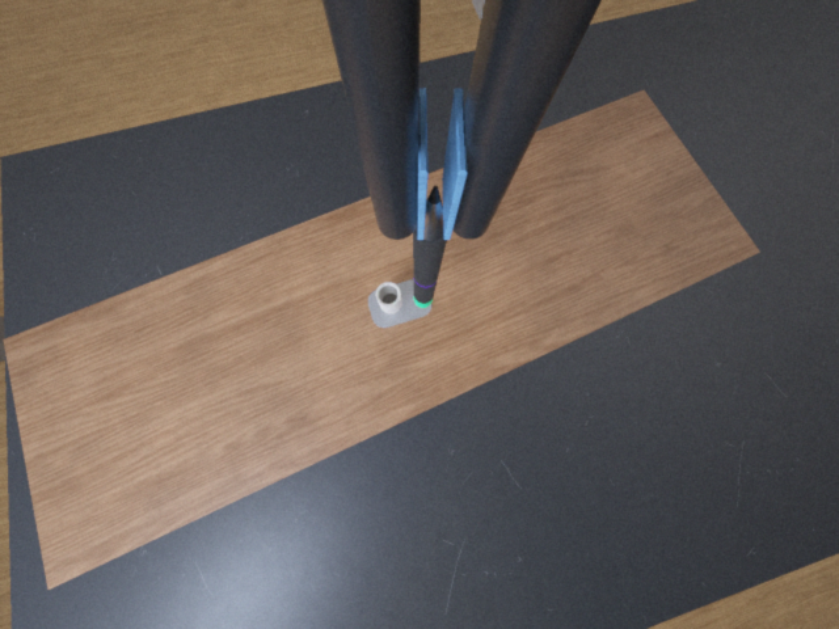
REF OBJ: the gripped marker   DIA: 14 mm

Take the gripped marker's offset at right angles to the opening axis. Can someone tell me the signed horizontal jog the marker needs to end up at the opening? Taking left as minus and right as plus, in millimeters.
-28 mm

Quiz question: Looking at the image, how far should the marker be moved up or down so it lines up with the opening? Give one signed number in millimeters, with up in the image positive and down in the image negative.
+9 mm

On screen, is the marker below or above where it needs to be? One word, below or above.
below
